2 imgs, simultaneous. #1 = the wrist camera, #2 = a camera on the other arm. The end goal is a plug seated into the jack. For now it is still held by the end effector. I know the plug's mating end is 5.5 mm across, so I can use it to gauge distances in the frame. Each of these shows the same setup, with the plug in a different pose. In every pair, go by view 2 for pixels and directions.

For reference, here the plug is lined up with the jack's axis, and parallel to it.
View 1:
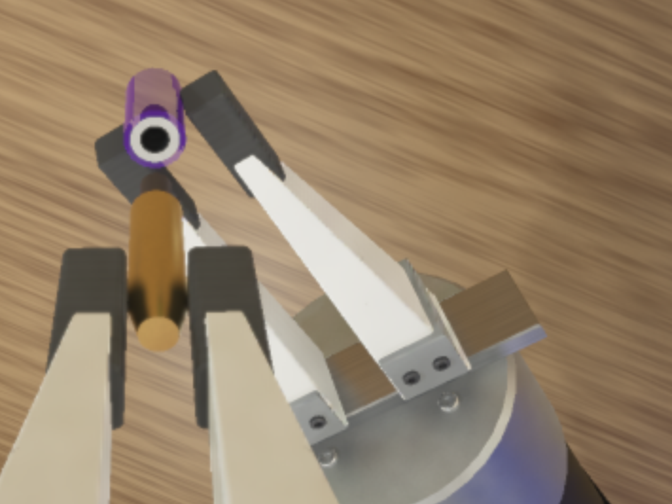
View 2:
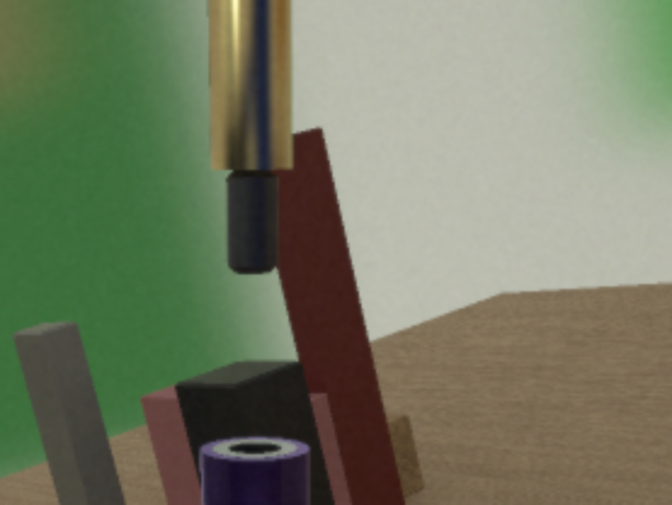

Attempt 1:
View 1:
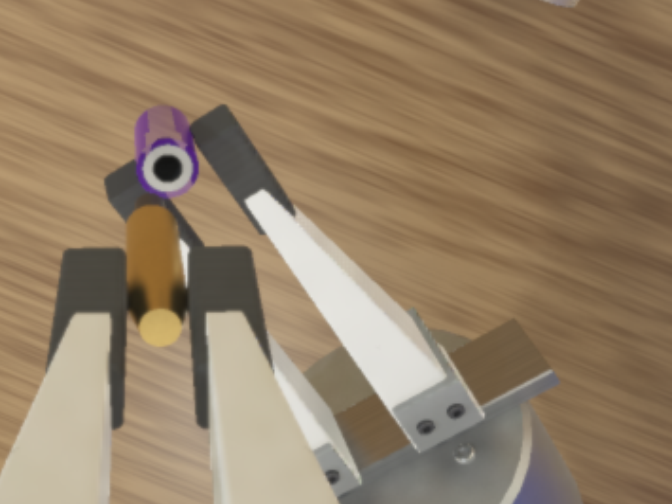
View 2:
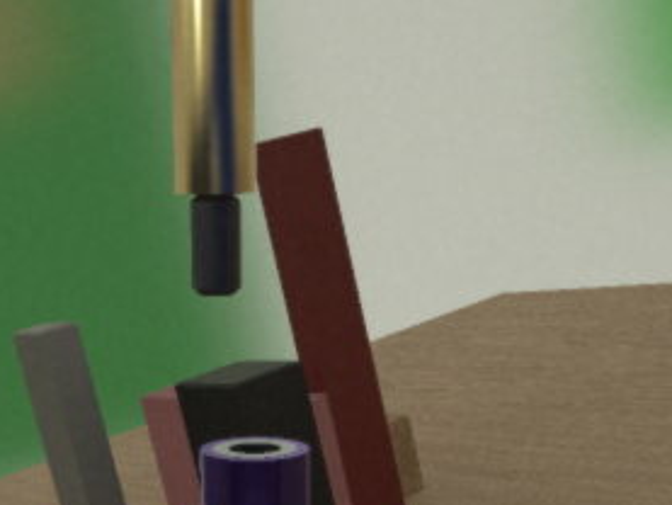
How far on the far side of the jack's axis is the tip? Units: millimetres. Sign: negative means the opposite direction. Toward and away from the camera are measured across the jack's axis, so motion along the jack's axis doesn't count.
1
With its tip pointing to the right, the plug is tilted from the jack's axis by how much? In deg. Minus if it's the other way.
0.0
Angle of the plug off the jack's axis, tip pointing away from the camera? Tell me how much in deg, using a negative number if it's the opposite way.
0.0
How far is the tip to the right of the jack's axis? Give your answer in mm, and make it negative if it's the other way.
-4
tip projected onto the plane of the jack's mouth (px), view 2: [219, 446]
